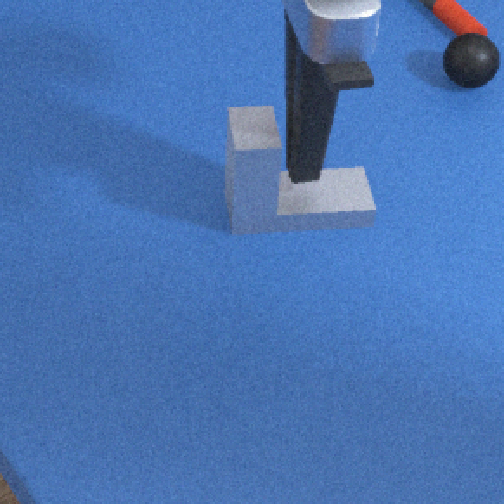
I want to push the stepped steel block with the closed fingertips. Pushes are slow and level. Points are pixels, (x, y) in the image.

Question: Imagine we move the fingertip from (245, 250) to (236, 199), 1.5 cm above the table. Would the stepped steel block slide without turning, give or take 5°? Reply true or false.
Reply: false
